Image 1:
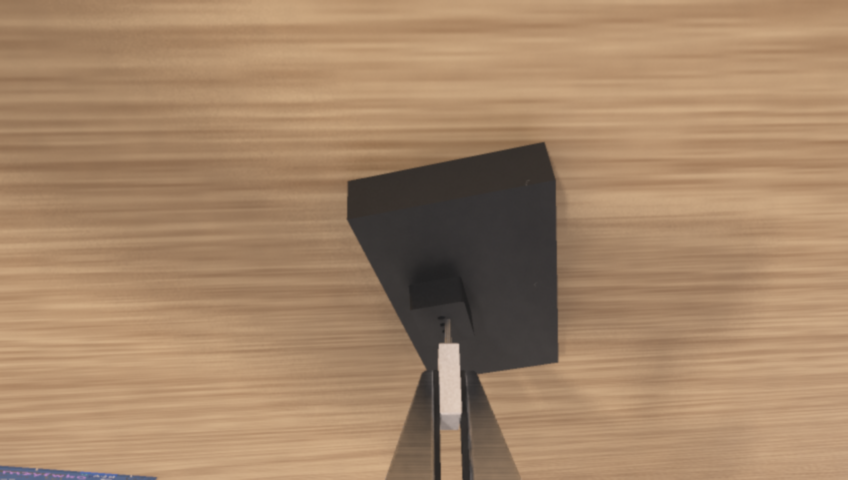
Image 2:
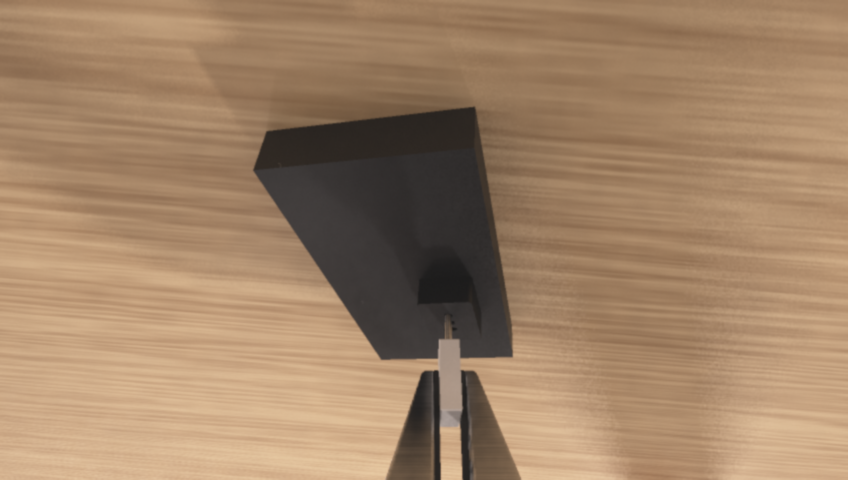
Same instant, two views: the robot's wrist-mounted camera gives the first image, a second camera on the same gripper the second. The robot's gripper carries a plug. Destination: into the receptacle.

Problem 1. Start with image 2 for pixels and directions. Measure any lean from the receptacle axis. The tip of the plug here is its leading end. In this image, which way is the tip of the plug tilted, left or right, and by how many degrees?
Left, 4 degrees

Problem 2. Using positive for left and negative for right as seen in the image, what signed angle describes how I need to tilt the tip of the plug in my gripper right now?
-4°

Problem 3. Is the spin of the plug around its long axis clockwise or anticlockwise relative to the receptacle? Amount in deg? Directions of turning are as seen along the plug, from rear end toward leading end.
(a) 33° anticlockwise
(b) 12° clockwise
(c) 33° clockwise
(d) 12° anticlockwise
b

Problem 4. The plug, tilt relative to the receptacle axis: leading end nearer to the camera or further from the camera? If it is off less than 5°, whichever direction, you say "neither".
neither

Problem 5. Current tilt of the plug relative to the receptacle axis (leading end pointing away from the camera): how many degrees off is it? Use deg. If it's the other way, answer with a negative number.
1

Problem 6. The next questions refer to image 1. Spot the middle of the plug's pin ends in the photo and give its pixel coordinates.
[447, 326]

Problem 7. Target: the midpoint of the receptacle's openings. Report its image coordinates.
[444, 325]

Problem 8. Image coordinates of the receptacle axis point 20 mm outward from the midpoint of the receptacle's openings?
[452, 406]

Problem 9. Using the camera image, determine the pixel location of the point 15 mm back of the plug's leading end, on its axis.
[448, 386]

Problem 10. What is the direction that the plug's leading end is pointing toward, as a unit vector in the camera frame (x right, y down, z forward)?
[0.00, -0.81, 0.59]

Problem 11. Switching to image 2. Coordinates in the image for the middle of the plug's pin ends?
[447, 322]

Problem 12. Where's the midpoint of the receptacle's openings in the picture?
[450, 322]

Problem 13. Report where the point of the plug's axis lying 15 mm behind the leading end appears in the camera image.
[449, 382]

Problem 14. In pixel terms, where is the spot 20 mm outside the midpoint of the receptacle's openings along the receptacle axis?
[447, 405]

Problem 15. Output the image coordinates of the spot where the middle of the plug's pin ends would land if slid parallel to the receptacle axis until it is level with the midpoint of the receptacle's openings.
[447, 321]

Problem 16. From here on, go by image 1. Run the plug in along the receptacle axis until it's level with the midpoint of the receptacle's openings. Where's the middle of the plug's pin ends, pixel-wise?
[447, 326]
